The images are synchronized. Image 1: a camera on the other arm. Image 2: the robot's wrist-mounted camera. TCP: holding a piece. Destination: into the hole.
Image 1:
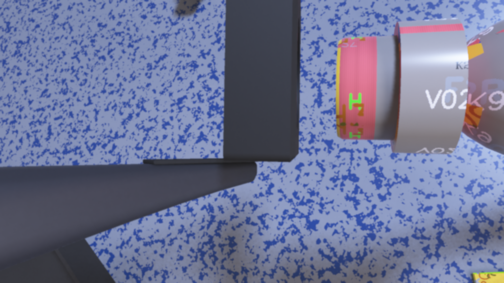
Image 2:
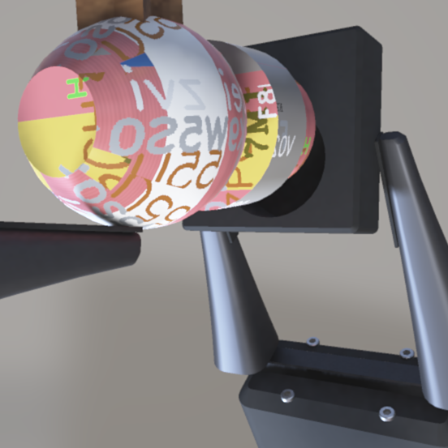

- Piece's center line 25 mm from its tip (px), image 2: (209, 127)
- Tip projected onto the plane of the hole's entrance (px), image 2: (281, 135)
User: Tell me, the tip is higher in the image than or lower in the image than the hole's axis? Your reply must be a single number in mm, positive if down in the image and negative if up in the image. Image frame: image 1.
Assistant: 4.1
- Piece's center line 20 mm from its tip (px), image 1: (414, 88)
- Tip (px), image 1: (338, 89)
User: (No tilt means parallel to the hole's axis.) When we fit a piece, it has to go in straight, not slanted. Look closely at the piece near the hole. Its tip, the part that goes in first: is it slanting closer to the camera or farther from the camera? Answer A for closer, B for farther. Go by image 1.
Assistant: B
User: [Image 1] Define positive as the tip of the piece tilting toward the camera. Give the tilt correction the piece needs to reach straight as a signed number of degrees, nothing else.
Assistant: 7.7
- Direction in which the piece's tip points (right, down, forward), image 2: [0.60, -0.12, 0.79]
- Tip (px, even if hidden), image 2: (261, 128)
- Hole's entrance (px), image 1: (298, 74)
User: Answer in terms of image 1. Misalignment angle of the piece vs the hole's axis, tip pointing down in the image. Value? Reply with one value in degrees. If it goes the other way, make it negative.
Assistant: 0.9
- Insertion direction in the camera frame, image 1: [-0.99, -0.02, 0.14]
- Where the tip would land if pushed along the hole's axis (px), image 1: (298, 89)
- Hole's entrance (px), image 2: (270, 161)
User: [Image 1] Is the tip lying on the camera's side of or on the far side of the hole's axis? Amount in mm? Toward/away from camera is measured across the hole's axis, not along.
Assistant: 5.9 mm to the far side
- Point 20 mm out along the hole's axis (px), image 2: (232, 151)
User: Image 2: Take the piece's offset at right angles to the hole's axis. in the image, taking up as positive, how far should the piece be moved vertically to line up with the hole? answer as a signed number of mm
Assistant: -7.1 mm
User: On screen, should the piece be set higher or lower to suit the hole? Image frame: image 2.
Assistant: lower
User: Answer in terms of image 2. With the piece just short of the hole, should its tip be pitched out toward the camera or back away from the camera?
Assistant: Out toward the camera
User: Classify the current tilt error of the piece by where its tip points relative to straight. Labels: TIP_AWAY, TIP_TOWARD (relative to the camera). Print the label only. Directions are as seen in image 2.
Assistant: TIP_AWAY
